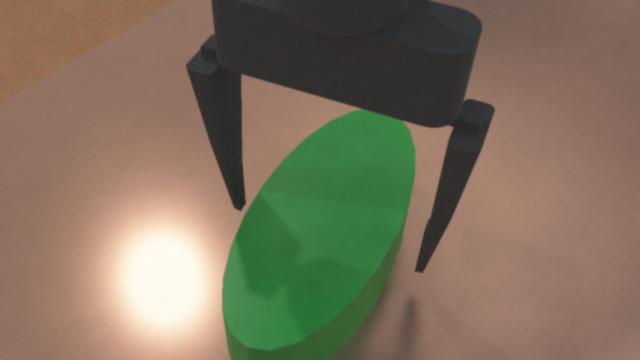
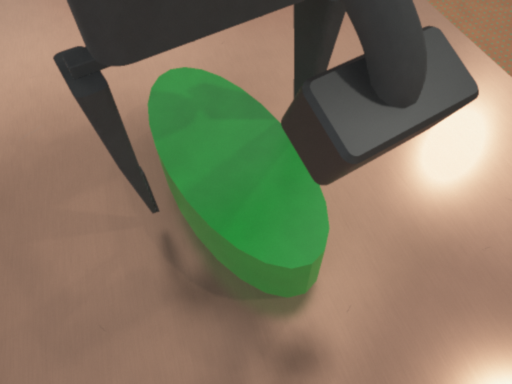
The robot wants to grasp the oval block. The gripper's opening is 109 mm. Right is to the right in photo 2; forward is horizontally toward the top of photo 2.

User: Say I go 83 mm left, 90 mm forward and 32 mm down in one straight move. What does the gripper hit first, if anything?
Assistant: The table
